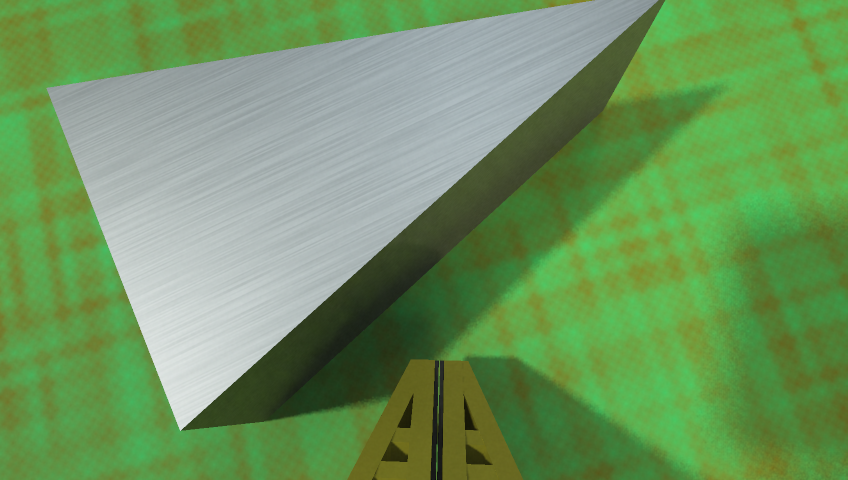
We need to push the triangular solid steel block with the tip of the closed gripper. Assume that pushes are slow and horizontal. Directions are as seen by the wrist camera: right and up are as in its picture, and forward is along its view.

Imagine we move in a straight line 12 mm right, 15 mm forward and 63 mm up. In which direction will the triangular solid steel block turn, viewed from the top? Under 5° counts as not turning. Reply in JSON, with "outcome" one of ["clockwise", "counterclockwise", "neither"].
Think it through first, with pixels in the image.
The push goes from (438, 401) to (499, 45).
In the image, it goes mostly up.
The center of mass is at (330, 201). Projected to the push's height, it's at (338, 216).
The push's line passes right of the center of mass.
Pushing up, right of the center of mass, turns it counterclockwise.
Answer: {"outcome": "counterclockwise"}
